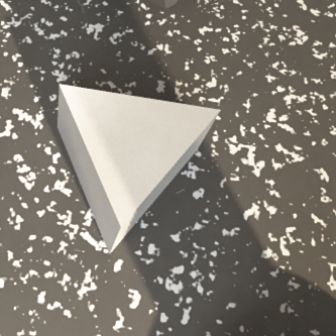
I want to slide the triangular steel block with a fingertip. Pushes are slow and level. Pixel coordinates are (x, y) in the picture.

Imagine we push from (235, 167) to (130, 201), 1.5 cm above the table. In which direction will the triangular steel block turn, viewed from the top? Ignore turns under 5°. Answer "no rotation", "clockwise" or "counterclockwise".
clockwise
